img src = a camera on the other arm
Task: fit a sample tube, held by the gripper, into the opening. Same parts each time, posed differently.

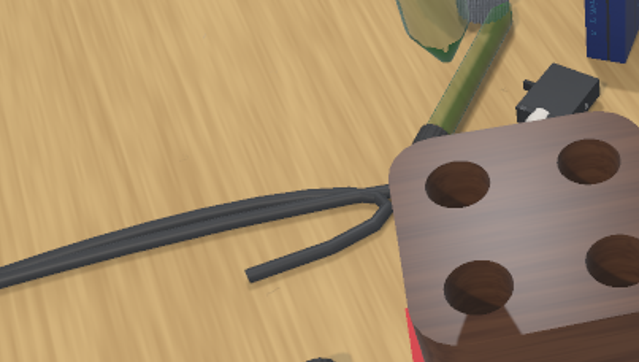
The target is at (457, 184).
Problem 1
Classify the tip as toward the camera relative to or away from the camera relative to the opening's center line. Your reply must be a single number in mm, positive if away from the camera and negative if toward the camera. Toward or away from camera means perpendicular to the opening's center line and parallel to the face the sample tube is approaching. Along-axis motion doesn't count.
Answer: +0.4

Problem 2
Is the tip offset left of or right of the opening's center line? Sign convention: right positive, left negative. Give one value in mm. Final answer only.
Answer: +2.4

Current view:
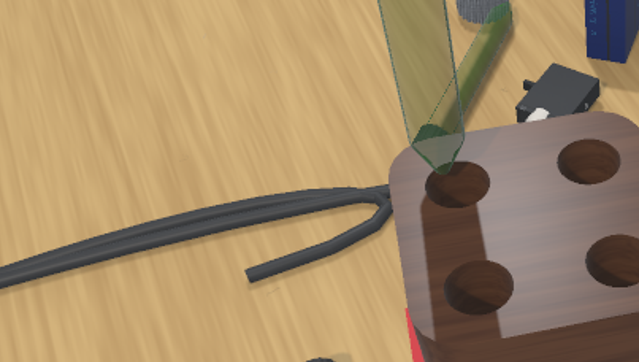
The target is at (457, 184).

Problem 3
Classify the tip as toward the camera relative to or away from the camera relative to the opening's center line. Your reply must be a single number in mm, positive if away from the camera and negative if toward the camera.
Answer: +4.1

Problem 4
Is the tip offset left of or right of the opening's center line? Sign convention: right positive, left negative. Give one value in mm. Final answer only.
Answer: -2.1

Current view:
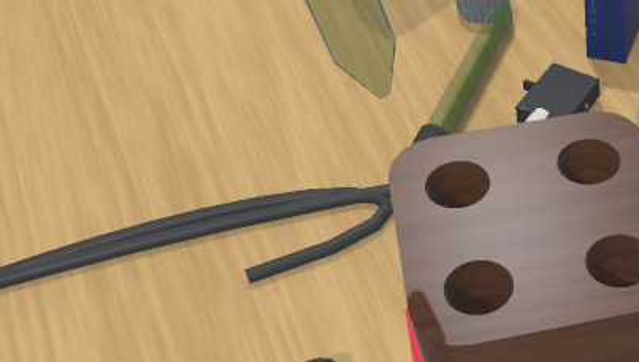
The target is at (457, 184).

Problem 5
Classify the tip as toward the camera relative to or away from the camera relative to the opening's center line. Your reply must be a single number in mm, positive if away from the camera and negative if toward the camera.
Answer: -1.6

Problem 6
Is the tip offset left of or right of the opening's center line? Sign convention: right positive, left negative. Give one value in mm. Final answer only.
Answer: -8.8

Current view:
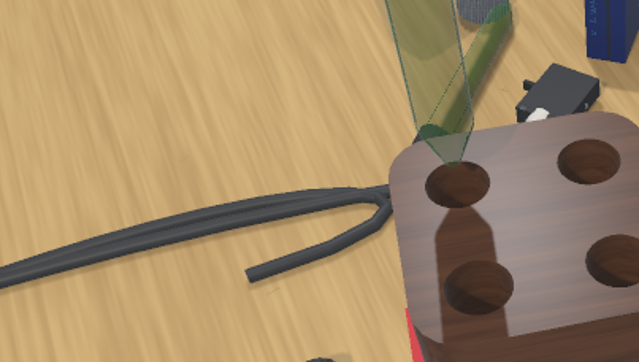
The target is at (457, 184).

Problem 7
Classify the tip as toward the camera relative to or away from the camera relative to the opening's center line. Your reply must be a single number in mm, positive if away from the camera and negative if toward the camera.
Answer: 0.0

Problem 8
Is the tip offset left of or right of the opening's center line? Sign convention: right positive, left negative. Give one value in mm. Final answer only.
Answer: 0.0

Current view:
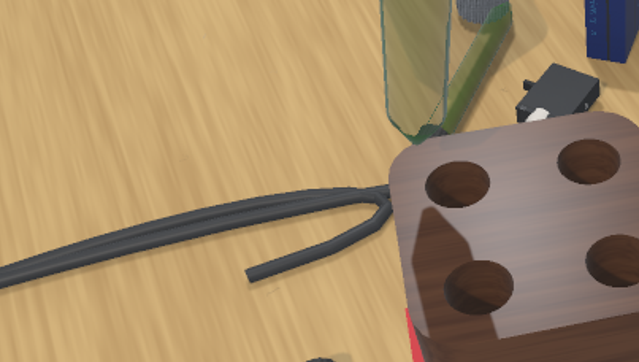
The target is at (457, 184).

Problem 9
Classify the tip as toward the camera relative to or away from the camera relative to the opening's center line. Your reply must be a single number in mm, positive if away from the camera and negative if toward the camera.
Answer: +3.2

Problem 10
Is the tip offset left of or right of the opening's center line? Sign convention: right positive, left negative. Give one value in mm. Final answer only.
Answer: -5.4

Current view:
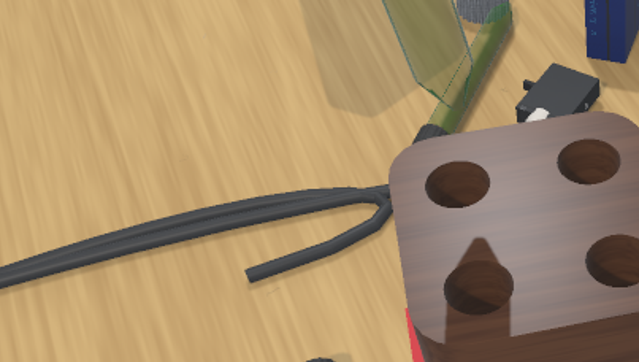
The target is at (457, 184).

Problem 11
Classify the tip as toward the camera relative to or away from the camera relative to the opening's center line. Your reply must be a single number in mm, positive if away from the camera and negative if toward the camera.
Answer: +0.8

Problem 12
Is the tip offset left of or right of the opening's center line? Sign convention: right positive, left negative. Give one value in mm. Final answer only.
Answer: +2.6

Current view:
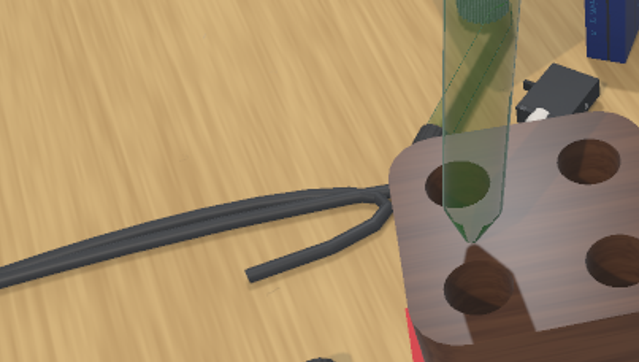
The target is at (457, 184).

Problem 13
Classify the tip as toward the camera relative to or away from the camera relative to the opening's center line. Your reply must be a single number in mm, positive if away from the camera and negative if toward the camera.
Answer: -15.0

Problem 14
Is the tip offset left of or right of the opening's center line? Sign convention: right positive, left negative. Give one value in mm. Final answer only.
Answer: +0.4

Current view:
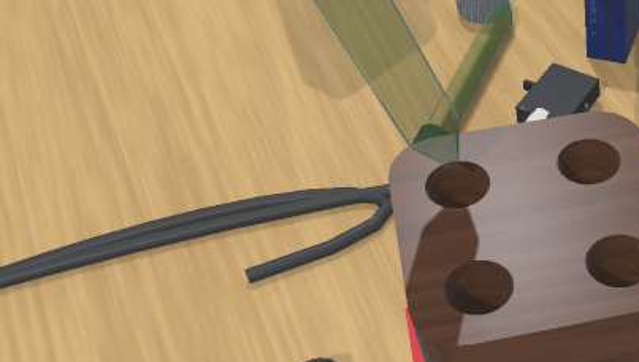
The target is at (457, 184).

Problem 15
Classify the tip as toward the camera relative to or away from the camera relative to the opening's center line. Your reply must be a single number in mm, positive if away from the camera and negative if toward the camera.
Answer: +0.2

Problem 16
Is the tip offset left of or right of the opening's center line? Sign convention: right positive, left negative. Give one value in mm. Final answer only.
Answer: -0.1
